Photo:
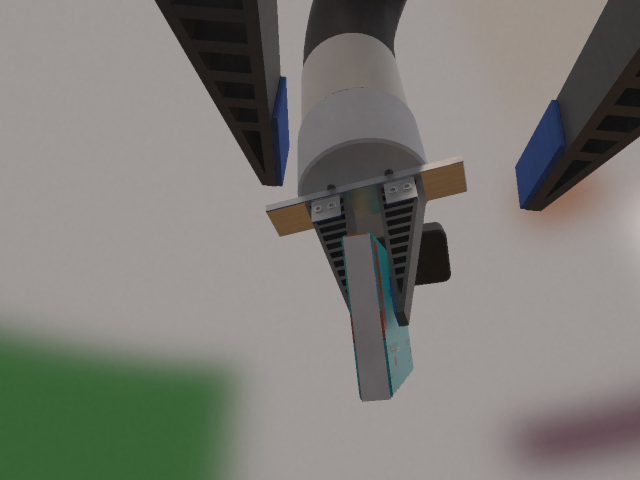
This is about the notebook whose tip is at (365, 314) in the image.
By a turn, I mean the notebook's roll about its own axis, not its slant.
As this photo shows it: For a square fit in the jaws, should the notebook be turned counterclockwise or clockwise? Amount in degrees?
counterclockwise, 5°
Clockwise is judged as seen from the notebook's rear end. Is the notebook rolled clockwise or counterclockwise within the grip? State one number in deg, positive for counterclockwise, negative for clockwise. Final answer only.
5
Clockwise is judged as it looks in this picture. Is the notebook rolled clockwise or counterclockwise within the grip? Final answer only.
clockwise
